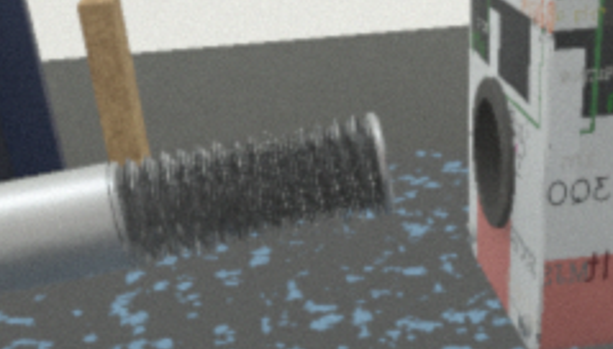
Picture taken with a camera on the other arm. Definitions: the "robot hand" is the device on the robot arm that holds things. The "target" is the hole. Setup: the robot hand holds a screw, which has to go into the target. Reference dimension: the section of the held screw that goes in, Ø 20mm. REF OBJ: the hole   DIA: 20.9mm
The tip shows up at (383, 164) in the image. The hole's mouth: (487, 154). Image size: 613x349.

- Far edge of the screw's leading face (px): (379, 164)
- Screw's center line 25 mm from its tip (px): (252, 190)
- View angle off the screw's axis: 84 deg
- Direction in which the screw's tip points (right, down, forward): [0.98, -0.21, 0.06]
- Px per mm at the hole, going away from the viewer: 1.2
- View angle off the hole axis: 77 deg
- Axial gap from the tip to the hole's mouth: 20.0 mm
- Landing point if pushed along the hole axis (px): (487, 154)
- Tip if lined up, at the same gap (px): (383, 164)
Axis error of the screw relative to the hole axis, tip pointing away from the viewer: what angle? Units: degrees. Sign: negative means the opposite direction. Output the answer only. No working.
-1
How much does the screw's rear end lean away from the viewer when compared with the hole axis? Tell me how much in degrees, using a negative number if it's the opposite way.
+1
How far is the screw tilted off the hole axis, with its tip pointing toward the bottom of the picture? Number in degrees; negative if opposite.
-5
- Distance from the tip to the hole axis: 0.2 mm
